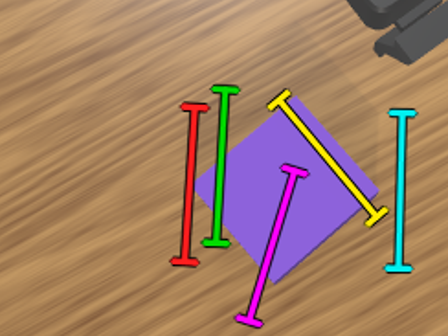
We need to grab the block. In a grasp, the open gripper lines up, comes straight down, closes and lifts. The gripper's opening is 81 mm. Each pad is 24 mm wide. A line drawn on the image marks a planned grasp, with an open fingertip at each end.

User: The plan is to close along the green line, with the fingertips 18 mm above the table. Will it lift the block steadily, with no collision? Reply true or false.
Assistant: false
